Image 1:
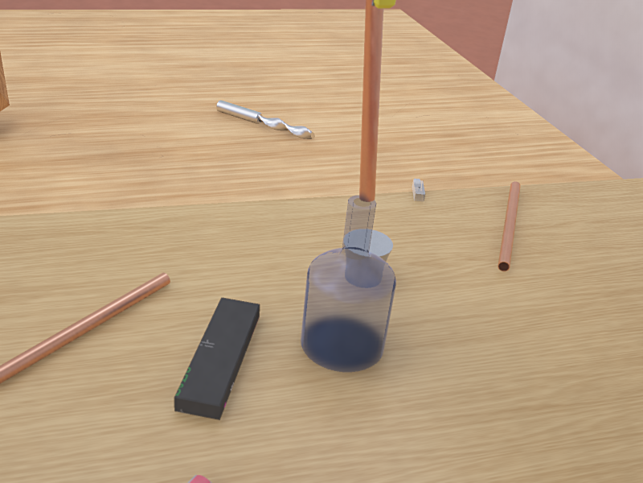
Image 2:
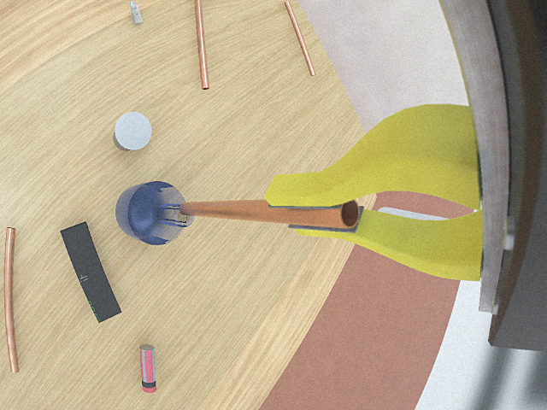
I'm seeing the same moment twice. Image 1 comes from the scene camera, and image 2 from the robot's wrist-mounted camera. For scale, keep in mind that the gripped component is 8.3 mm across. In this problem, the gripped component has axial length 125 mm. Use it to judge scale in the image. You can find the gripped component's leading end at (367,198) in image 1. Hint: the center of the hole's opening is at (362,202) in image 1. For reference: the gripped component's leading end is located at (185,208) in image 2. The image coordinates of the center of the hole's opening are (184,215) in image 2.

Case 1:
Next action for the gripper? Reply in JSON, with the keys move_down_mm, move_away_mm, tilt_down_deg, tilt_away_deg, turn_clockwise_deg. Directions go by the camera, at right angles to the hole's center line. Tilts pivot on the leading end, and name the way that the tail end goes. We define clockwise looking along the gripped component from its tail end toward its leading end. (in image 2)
{"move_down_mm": 4.4, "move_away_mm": -0.4, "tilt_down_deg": 0, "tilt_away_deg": 6, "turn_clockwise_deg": 0}
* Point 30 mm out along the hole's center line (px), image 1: (369,149)
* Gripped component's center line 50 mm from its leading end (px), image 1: (370,105)
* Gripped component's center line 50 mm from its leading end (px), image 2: (220,209)
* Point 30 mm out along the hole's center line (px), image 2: (207,217)
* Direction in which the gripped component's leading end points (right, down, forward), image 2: [-0.59, 0.00, 0.80]
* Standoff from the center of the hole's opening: 0.6 mm
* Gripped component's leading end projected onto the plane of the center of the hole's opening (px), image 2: (185,208)
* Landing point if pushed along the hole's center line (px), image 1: (366,199)
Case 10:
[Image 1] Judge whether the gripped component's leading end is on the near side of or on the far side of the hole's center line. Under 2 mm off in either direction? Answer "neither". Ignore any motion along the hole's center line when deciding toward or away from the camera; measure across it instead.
Far side
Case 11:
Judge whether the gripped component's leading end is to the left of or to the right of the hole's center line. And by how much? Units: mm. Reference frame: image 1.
Right, 2.2 mm
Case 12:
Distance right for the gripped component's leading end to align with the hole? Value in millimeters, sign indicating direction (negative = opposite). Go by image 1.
-2.2
